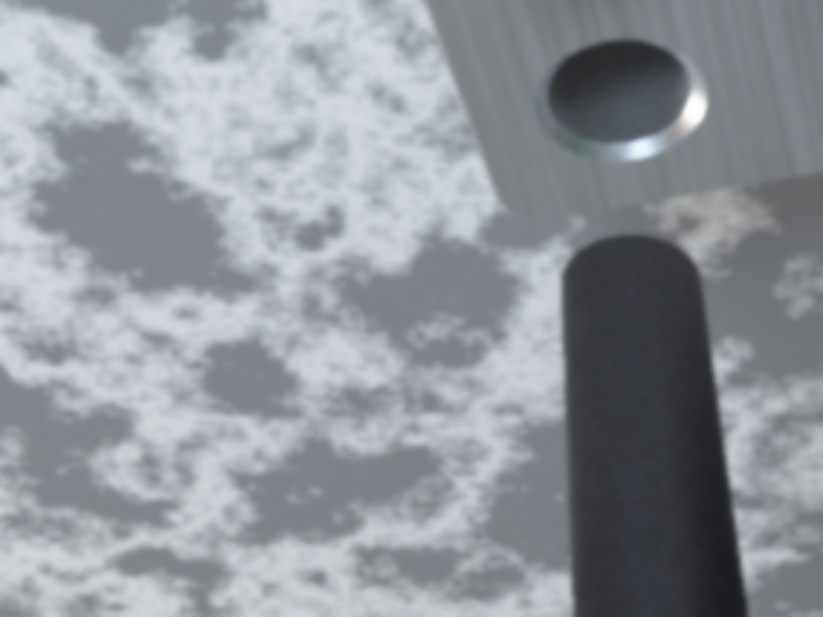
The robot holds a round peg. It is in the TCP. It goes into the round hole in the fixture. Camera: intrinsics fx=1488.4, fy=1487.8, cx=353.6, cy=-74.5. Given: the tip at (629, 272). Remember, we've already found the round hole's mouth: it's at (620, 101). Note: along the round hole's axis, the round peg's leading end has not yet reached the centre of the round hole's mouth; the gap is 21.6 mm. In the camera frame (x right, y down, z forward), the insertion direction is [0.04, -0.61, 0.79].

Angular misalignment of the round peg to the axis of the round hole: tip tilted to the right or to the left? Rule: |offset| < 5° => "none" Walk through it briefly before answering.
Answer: Tip at (629, 272)
30 mm back along its center line: (656, 578)
If it were straight, that would be at (674, 596)
The difference has a component of 15.3 px to the left
At about 13.9 px/mm, that's 15.3 / 13.9 = 1.1 mm
Its rear end leans asin(1.1 / 30) = 2° that way, so its tip points to the right
Final answer: none
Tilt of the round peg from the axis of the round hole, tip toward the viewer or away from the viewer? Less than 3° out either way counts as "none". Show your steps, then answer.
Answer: If it were straight, the round peg would be seen about 51° from end-on
It's seen about 46° from end-on
Its rear end leans 51 - 46 = 5° toward the viewer, so its tip points away from the viewer
Final answer: Away
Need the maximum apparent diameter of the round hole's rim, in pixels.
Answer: 146 px
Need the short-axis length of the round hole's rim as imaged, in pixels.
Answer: 103 px
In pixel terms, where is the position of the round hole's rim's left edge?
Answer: (548, 110)
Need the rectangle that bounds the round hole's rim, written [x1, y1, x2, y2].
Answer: [548, 48, 693, 152]
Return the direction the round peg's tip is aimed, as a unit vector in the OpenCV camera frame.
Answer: [0.09, -0.55, 0.83]
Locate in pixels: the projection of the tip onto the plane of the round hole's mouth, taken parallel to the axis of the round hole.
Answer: (605, 102)
